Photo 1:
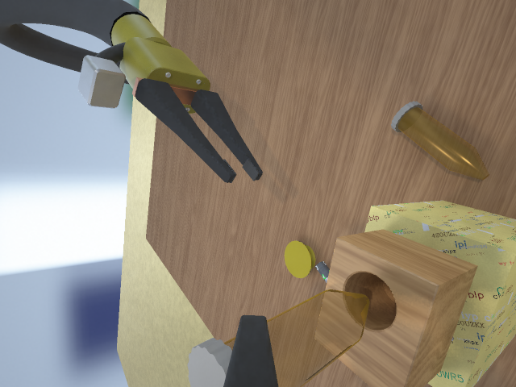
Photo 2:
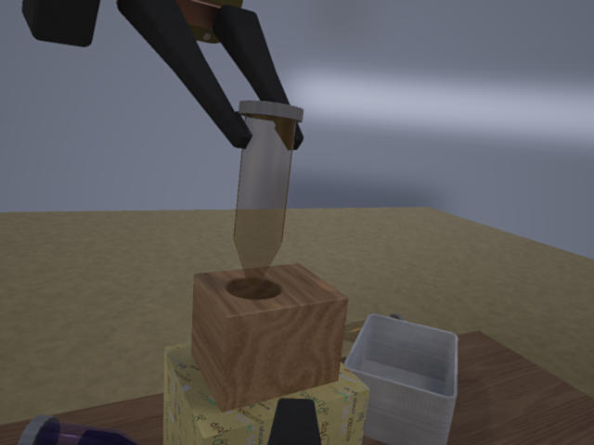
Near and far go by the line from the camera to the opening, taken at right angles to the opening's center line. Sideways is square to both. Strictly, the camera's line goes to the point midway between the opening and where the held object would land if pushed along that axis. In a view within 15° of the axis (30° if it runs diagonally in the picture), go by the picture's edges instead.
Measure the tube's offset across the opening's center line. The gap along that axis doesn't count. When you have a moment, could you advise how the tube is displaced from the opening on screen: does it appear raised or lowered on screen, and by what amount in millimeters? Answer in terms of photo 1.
Raised, 1 mm
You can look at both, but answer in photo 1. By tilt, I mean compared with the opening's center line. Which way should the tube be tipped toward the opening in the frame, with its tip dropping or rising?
dropping
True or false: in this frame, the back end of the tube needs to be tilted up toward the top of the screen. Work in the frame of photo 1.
True
